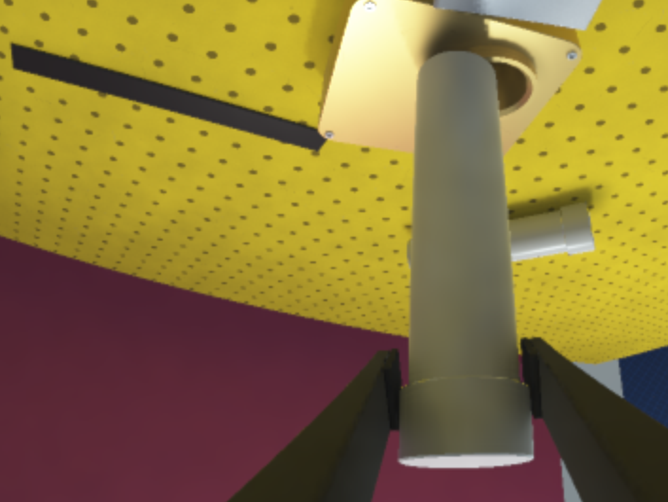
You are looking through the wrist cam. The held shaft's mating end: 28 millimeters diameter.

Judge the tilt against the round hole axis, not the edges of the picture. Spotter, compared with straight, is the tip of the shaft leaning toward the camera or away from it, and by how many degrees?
Away from the camera, 5°
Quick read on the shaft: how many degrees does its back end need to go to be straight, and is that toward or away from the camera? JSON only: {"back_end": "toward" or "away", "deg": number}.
{"back_end": "away", "deg": 5}
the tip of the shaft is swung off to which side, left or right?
right
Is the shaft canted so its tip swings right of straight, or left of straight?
Right
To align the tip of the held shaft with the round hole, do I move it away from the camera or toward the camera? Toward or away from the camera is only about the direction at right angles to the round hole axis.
away
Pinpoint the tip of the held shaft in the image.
[456, 80]
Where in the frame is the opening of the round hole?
[487, 92]
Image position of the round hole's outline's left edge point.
[447, 95]
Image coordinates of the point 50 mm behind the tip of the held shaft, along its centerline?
[459, 199]
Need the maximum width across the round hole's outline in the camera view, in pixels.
81 px
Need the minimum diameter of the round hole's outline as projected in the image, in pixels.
51 px
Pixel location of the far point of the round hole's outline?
[488, 116]
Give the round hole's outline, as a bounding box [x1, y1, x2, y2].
[446, 64, 527, 116]
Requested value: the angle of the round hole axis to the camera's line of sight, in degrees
51°
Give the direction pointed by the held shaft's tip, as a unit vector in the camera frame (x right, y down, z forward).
[-0.02, -0.84, 0.54]
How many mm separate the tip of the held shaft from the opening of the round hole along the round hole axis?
1.4 mm
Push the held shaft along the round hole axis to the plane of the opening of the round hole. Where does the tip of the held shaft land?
[456, 77]
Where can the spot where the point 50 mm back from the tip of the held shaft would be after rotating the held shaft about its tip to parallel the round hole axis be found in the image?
[465, 205]
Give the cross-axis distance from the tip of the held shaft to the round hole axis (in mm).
14.5 mm
